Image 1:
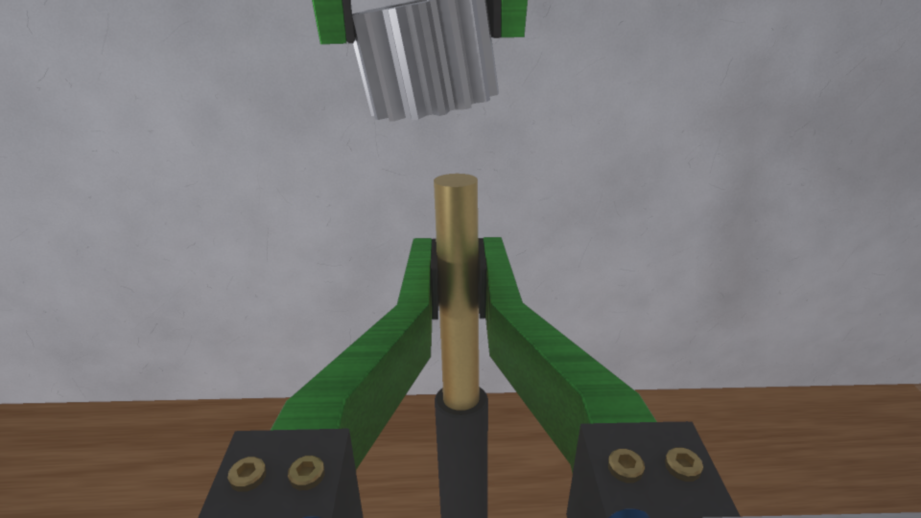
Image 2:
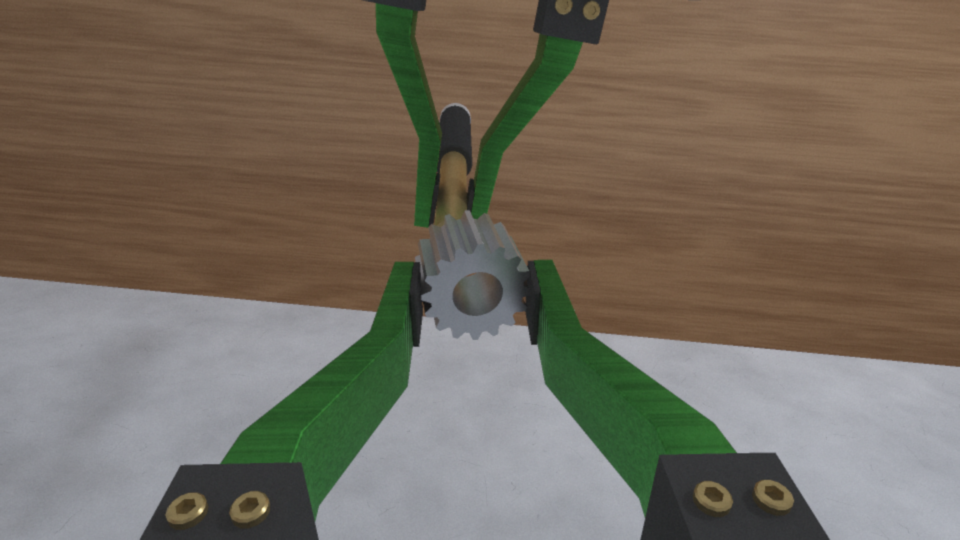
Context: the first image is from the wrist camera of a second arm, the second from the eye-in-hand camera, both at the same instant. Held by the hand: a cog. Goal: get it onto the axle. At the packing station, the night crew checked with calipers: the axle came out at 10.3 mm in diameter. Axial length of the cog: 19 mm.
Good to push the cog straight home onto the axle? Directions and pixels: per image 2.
Not yet. Swing the cog's tail end 9 degrees left, pivoting on its leading end. Shift the cog 4.3 mm left and 2.5 mm away from the camera. Then slide it straight on.
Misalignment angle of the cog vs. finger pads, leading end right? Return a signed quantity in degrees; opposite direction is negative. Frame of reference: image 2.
-9
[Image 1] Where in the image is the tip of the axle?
[455, 179]
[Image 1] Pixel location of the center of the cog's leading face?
[435, 102]
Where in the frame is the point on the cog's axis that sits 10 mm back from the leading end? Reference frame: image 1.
[425, 52]
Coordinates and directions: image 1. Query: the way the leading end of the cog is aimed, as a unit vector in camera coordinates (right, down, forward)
[0.17, 0.87, 0.46]
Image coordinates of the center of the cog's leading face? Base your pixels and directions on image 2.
[465, 256]
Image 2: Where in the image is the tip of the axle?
[450, 235]
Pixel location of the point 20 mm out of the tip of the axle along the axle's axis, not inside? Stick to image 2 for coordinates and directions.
[449, 268]
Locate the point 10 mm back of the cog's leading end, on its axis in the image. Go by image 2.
[471, 275]
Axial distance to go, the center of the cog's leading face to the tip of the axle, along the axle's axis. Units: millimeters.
18.2 mm
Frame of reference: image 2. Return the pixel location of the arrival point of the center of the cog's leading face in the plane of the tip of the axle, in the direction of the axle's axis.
[465, 227]
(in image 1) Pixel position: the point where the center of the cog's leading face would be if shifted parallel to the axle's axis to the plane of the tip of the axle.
[438, 184]
